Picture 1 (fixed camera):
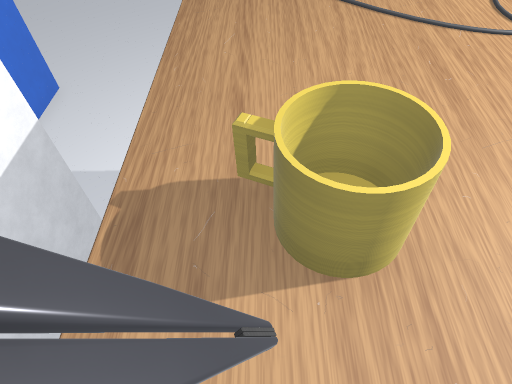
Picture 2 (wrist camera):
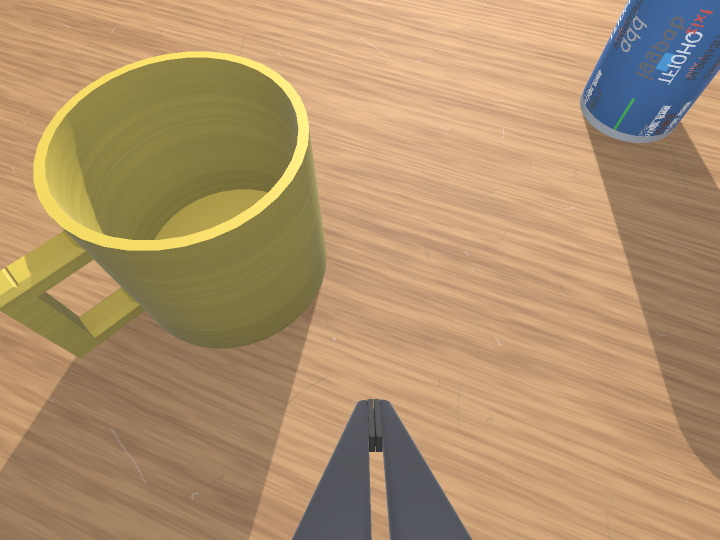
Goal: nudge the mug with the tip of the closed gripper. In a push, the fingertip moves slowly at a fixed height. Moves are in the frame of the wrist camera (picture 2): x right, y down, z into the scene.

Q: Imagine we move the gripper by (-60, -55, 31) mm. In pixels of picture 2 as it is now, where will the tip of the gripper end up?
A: (219, 244)

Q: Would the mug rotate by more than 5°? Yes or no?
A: No

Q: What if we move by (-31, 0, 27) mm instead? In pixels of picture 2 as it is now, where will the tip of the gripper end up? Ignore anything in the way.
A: (292, 384)
